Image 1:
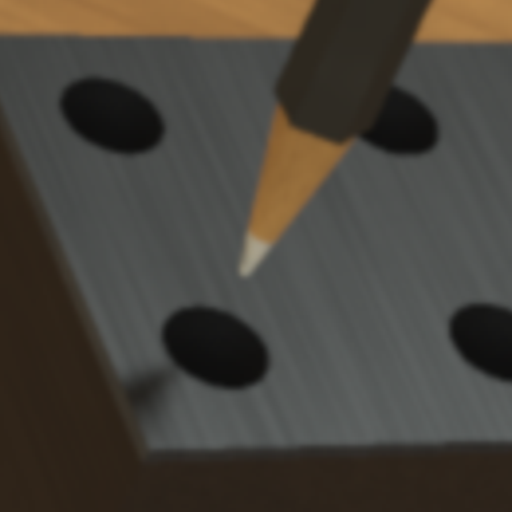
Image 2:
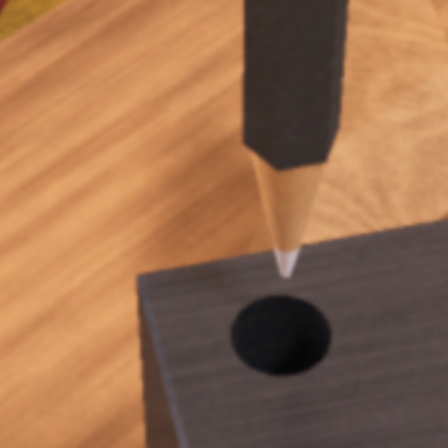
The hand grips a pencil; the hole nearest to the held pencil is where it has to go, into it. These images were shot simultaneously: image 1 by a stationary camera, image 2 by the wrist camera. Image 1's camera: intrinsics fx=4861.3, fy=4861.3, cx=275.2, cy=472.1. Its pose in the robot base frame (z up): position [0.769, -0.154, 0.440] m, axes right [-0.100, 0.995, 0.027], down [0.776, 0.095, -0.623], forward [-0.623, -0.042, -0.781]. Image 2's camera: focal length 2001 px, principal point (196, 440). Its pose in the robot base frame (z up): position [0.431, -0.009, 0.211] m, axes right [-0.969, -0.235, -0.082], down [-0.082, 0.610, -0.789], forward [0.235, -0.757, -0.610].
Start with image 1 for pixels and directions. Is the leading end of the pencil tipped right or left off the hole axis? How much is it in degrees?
0°
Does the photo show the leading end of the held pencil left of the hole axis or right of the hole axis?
left
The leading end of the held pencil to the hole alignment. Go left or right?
right
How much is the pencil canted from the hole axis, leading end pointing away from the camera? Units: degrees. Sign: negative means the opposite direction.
0
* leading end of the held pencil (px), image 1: (244, 272)
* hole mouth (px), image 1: (215, 347)
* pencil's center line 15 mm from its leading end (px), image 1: (298, 157)
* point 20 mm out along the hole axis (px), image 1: (286, 197)
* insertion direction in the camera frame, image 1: [-0.33, 0.67, 0.66]
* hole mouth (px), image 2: (281, 335)
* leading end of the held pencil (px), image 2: (285, 274)
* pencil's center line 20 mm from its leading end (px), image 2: (290, 143)
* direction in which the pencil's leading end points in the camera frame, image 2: [0.01, 0.55, 0.83]
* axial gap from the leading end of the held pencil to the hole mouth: 9.9 mm
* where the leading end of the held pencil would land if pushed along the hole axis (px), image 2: (283, 331)
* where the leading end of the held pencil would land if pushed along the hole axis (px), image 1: (210, 344)
